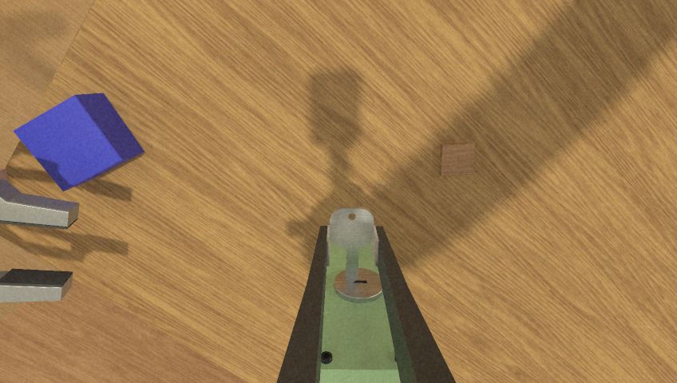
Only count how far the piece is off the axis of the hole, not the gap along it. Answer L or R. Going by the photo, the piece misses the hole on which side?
L

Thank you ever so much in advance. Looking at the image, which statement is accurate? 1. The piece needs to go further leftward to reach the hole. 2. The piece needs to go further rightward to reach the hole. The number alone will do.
2
